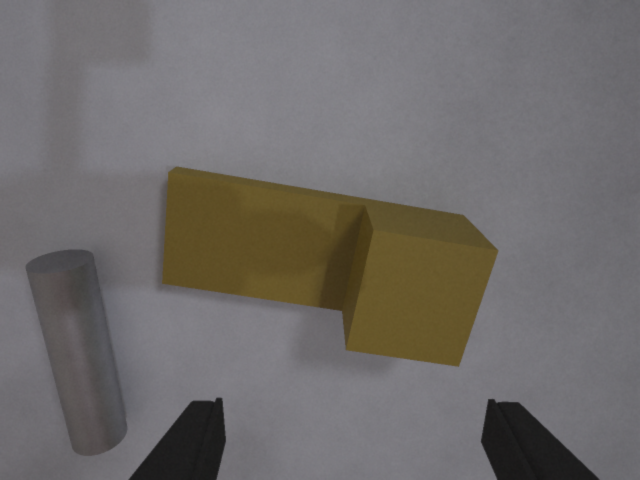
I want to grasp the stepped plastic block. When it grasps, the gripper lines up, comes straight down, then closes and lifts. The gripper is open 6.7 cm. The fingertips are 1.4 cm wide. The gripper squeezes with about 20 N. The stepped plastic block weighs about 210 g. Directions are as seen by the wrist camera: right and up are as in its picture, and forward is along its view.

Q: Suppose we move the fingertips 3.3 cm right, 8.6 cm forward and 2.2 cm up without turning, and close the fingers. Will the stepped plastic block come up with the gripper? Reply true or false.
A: true

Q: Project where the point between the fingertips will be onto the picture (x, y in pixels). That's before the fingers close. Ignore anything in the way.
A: (413, 293)

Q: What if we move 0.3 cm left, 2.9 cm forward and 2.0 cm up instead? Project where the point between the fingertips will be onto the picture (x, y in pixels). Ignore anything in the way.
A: (339, 321)

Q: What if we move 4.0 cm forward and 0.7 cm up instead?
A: (345, 352)

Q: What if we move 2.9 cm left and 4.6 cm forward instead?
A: (262, 368)

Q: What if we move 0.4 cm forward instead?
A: (353, 413)

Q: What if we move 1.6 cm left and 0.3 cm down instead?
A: (290, 432)

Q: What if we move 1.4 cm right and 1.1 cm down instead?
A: (408, 463)

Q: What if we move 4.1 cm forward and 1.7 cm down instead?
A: (345, 423)

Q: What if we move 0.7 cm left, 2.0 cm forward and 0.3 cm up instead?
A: (326, 383)
